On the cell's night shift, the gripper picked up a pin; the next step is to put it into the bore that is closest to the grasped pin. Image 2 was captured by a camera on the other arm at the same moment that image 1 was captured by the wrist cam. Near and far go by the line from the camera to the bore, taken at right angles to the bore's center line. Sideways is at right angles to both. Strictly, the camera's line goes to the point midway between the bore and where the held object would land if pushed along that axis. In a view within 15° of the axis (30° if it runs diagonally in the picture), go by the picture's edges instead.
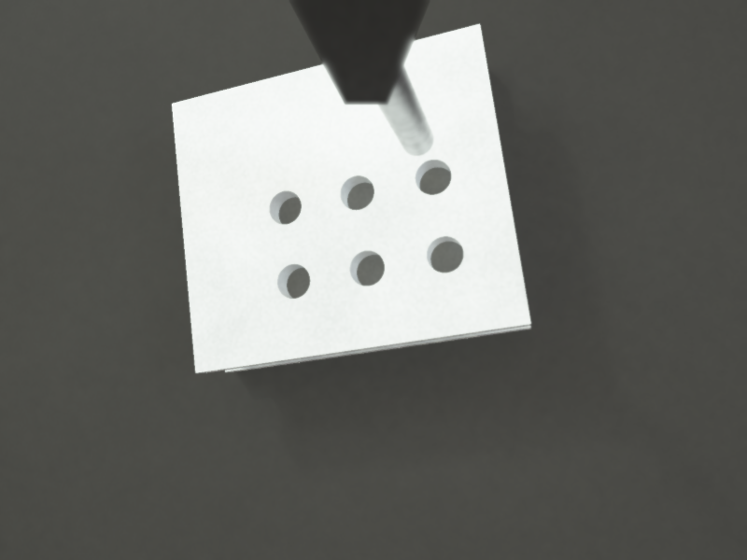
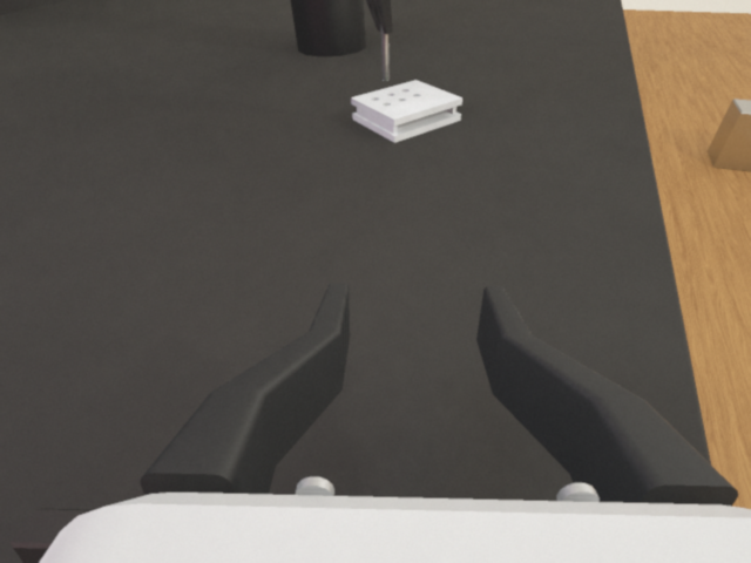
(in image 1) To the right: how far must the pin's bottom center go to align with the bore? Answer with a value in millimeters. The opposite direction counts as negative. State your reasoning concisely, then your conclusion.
Bottom at (418, 140), bore at (433, 177)
Gap along the axis ≈ 16.6 mm
Pushed straight in, it lands at (434, 173)
Its miss has a component of 2.8 px to the right
Scale that way ≈ 5.77 px/mm
Offset = 2.8 / 5.77 = 0.5 mm
Answer: -0.5
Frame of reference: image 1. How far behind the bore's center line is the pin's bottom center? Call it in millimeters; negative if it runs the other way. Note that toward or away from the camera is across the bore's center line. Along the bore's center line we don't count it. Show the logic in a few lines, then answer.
Image 1: bottom at (418, 140), bore at (433, 177)
Image 2: bottom at (386, 80), bore at (386, 104)
Let g be the gap along the axis, d the offset away from image 1's camera, and s the offset to the right in image 1
s ≈ 0.5 mm
In image 1 it looks 5.8 mm out along the axis: 0.32 g + 0.95 d - 0.01 s = 5.8
In image 2 it looks 15.4 mm out along the axis: 0.94 g - 0.2 d - 0.27 s = 15.4
Solving: g = 16.6 mm, d = 0.5 mm
Answer: 0.5
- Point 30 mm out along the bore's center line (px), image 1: (398, 110)
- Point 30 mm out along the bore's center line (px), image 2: (385, 58)
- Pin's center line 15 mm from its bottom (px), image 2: (385, 56)
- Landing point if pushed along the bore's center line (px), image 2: (386, 104)
